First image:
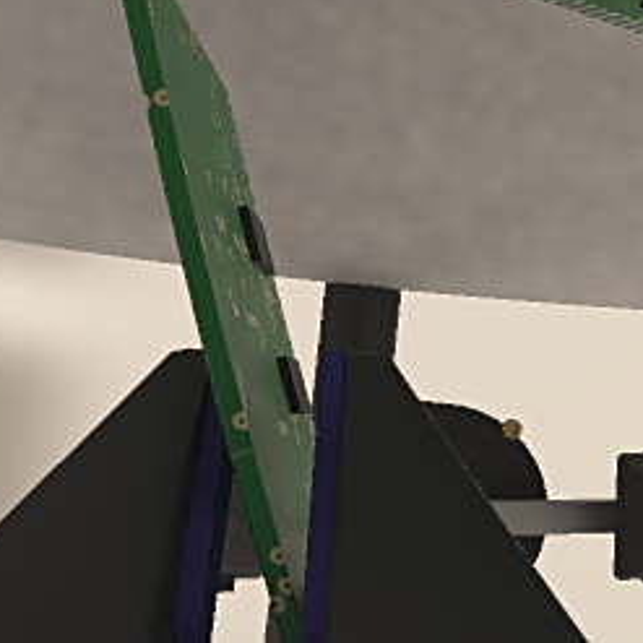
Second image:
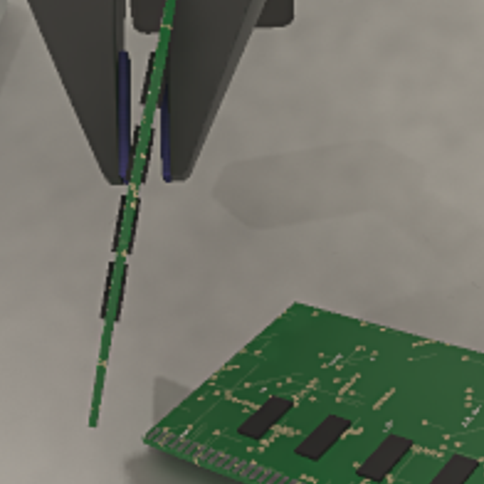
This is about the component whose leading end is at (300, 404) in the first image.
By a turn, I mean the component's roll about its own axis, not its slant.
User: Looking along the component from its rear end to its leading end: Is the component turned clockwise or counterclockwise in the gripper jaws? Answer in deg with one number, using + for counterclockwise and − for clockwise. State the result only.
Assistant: 16

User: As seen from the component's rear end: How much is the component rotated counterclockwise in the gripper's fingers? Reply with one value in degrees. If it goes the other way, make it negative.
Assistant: 16

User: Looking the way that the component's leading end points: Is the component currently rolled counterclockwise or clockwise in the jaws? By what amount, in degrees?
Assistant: 16° counterclockwise
